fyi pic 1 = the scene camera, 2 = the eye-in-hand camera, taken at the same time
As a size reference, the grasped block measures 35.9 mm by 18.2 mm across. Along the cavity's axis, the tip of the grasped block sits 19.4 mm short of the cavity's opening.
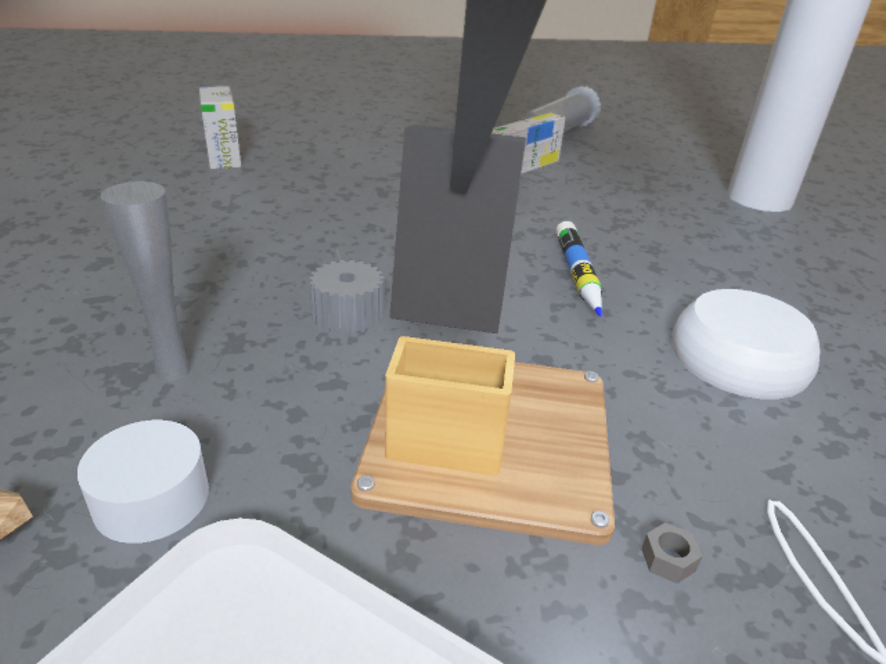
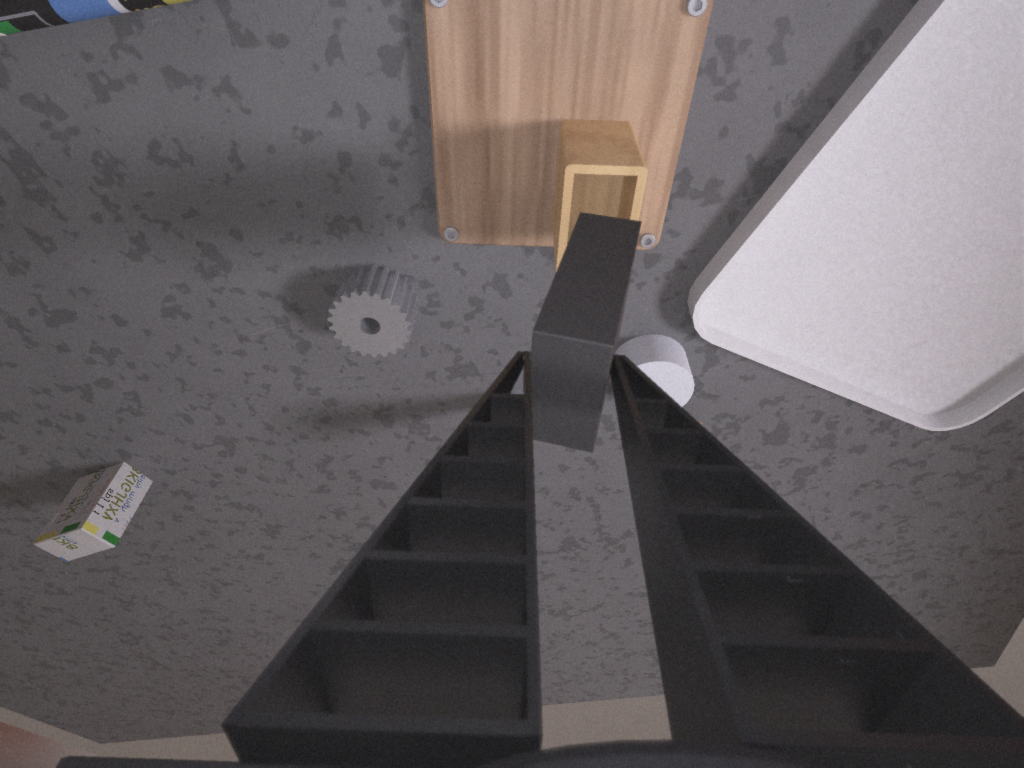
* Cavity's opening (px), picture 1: [452, 364]
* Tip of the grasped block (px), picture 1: [446, 317]
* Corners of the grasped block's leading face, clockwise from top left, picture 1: [400, 302], [500, 316], [497, 334], [389, 318]
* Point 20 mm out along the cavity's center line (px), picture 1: [456, 317]
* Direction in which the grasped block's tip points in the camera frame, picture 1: [-0.10, 0.93, 0.35]
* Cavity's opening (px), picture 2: [598, 229]
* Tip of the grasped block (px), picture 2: [602, 269]
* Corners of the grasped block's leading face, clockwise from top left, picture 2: [580, 211], [641, 220], [622, 320], [568, 310]
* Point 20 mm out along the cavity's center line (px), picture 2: [603, 261]
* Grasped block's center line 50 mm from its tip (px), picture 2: [573, 369]
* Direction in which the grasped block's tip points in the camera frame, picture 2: [0.26, -0.65, 0.71]
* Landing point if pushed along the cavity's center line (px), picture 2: [597, 237]
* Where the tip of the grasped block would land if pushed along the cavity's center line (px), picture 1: [443, 363]

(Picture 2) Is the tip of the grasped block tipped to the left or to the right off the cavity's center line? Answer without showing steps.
Right

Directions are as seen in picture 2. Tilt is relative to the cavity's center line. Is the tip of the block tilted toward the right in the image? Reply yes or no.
yes

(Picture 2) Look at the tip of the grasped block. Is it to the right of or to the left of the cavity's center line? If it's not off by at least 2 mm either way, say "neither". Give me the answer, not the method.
neither

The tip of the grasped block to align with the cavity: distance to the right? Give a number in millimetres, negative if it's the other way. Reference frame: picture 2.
+0.8

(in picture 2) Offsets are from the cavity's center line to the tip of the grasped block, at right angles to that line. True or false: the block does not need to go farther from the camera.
True

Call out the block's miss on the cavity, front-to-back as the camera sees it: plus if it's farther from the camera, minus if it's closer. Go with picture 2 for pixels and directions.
+3.1 mm

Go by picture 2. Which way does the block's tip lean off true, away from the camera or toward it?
Away

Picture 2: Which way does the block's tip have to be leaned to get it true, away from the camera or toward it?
Toward
